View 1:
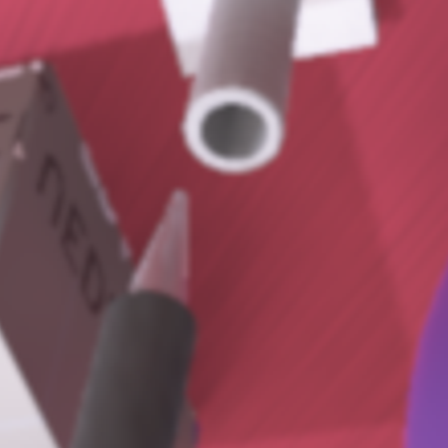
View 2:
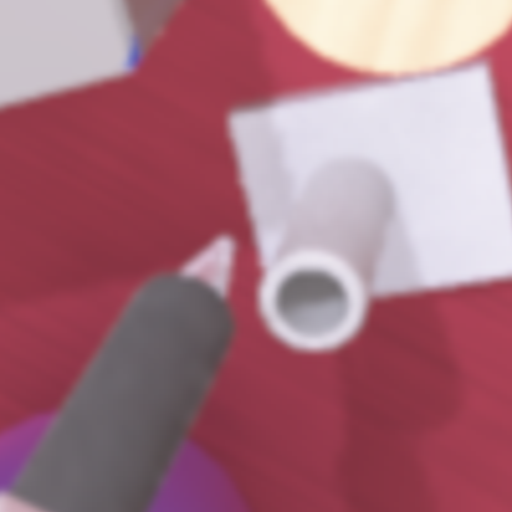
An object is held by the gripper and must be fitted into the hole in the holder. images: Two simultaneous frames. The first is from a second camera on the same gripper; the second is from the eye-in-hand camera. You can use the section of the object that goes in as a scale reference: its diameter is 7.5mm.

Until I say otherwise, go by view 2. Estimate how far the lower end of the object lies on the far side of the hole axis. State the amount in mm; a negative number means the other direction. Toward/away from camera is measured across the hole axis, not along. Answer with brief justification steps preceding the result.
View 2: tip at [225, 245], hole at [311, 302]
View 1: tip at [181, 196], hole at [233, 132]
Let g be the gap along the axis, d the offset away from view 2's camera, and s the offset to the right in view 2
s ≈ -11.0 mm
In view 2 it looks -2.8 mm out along the axis: 0.41 g + 0.91 d + 0.05 s = -2.8
In view 1 it looks 8.3 mm out along the axis: 0.59 g + 0.18 d - 0.79 s = 8.3
Solving: g = 0.1 mm, d = -2.5 mm
So: -2.5

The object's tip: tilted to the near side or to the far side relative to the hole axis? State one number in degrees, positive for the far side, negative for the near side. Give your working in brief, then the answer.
Tip at [225, 245]
50 mm back along its center line: [115, 440]
If it were straight, that would be at [124, 453]
The difference has a component of 8.8 px to the near side
At about 10.02 px/mm, that's 8.8 / 10.02 = 0.9 mm
Its rear end leans asin(0.9 / 50) = 1° that way, so its tip points to the far side
So: +1
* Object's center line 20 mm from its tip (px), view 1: [155, 309]
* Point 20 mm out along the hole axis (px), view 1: [214, 243]
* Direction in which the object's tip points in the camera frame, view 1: [0.20, -0.78, 0.59]
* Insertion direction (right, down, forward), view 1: [0.18, -0.78, 0.60]
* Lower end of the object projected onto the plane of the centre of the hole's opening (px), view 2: [225, 244]
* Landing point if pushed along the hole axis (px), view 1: [181, 195]
